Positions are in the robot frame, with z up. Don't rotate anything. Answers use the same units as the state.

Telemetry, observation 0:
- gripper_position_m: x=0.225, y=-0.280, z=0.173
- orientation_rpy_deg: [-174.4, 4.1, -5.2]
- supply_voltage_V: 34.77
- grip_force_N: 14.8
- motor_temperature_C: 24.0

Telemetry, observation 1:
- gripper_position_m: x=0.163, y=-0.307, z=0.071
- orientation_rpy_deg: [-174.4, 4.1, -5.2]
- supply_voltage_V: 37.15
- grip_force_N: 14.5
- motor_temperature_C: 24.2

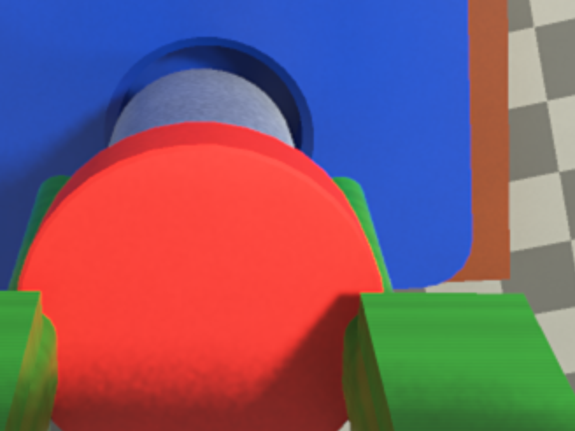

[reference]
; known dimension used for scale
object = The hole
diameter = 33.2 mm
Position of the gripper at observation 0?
x=0.225, y=-0.280, z=0.173
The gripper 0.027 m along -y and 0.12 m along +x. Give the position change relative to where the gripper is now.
x=0.120, y=-0.027, z=0.000
